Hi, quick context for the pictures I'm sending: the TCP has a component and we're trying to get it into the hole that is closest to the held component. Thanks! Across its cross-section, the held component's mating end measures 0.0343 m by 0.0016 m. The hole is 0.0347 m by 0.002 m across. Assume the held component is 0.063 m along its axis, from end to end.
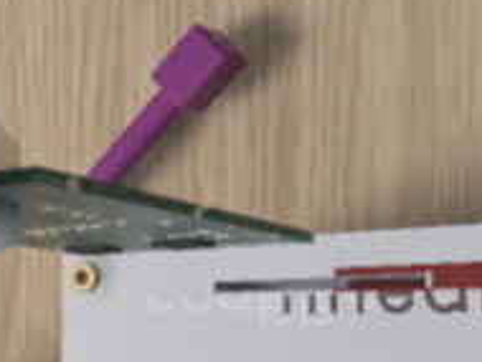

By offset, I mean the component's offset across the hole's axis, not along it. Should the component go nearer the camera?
Yes
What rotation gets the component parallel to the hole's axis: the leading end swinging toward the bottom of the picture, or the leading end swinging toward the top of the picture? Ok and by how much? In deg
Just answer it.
0°
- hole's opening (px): (313, 283)
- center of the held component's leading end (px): (196, 245)
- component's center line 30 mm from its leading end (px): (79, 224)
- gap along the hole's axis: 31.4 mm
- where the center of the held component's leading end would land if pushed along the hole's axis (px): (287, 262)
